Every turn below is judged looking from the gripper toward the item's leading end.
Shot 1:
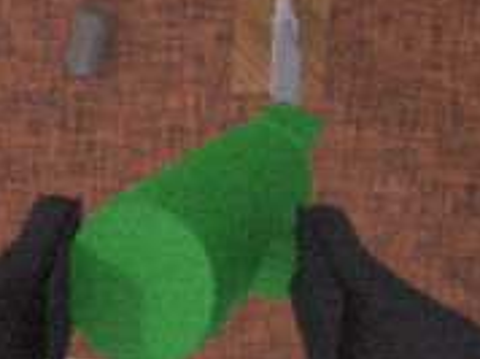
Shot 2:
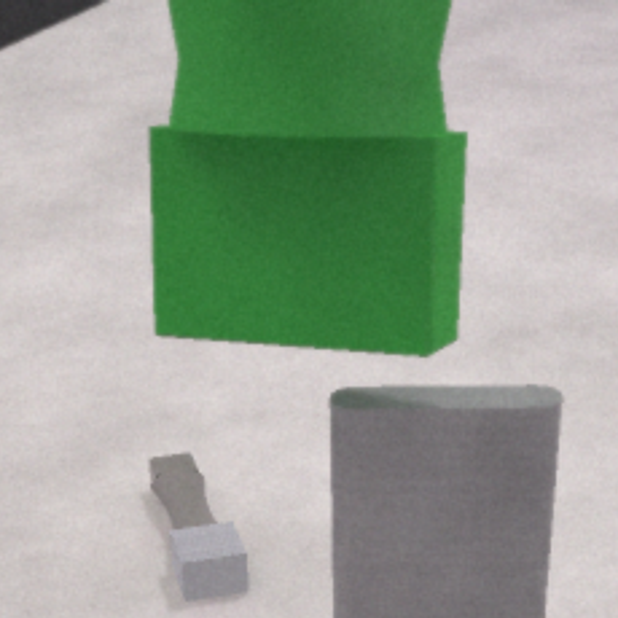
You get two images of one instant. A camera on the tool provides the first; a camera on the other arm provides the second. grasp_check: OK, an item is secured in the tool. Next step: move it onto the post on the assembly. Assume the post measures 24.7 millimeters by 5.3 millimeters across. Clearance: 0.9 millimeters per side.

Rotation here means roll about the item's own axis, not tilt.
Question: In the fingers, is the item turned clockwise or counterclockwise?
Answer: clockwise

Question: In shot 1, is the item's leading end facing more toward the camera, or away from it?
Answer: away
